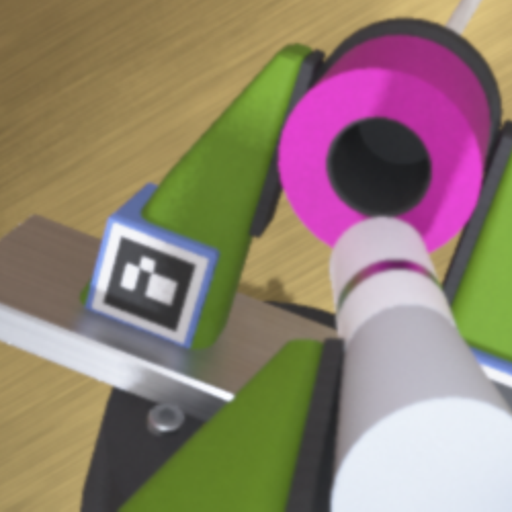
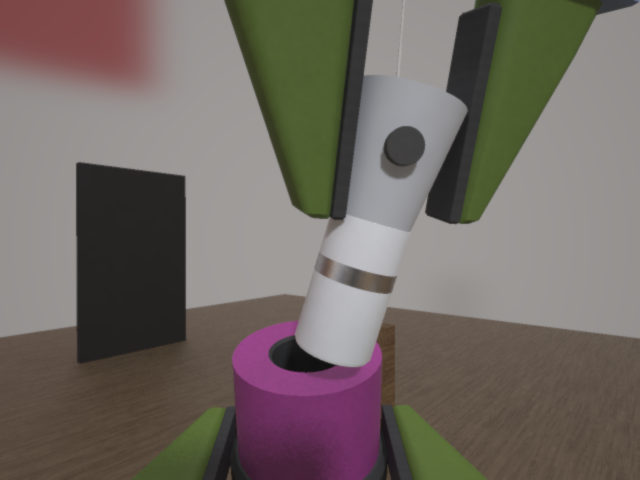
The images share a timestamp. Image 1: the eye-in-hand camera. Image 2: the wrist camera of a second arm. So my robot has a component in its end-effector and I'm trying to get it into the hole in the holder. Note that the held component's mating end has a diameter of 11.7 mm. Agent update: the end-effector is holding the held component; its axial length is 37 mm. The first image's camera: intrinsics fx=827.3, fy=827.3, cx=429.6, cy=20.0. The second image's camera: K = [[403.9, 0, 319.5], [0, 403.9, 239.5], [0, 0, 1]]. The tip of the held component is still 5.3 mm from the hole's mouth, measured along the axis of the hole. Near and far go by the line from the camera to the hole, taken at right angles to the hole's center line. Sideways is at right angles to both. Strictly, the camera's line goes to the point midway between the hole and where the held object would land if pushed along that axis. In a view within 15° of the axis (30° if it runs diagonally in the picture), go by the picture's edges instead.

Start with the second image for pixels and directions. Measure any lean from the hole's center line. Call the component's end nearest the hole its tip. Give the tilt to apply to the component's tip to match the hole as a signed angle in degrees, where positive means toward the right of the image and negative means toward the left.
+17°
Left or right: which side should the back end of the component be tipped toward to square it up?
Left
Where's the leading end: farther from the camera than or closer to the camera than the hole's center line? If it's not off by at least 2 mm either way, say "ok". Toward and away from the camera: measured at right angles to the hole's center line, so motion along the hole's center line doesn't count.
closer
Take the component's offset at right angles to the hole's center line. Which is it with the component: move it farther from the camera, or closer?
Move it farther from the camera, 8.8 mm.
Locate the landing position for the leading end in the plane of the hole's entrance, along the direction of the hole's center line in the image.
(332,380)
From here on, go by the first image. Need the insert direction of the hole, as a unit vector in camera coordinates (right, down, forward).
[0.13, -0.21, 0.97]
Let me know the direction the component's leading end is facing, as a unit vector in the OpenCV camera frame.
[-0.18, -0.20, 0.96]
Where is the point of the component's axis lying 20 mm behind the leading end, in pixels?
(403,360)
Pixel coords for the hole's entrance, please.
(378,168)
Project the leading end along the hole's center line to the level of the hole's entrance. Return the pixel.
(386,240)
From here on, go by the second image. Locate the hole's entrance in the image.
(307,351)
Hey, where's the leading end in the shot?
(331,348)
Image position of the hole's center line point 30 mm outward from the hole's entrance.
(304,175)
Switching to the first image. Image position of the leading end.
(378,260)
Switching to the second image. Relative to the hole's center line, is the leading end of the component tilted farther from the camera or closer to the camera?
closer
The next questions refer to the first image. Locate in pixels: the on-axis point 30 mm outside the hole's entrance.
(313,297)
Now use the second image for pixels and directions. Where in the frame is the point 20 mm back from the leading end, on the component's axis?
(371,218)
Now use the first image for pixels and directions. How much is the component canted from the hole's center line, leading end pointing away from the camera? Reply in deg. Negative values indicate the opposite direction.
+8
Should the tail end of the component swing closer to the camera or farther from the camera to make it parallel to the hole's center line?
farther
